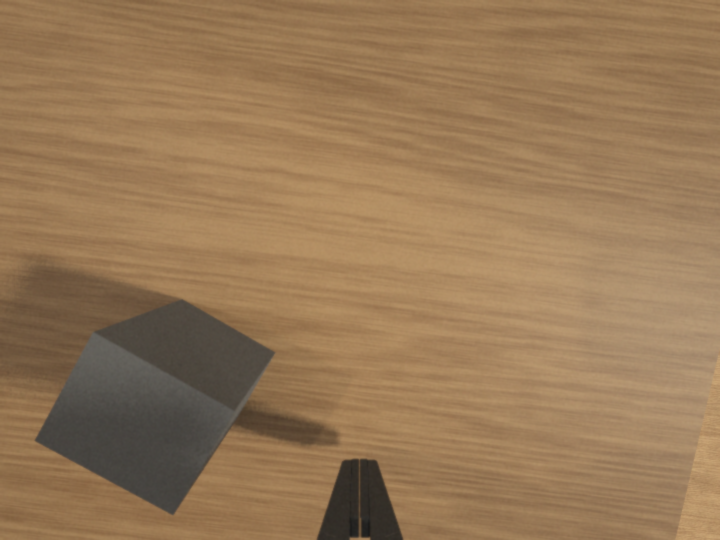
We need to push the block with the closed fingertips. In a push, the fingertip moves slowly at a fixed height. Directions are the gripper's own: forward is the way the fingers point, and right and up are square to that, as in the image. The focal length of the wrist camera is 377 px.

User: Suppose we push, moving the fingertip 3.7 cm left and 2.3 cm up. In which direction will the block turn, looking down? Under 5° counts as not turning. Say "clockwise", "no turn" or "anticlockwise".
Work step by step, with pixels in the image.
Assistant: The push goes from [359, 466] to [237, 394].
In the image, it goes mostly left.
The center of mass is at [178, 388]. Projected to the push's height, it's at [194, 374].
The push's line passes through the center of mass.
Pushing left, through the center of mass, slides it with almost no turn.
Answer: no turn
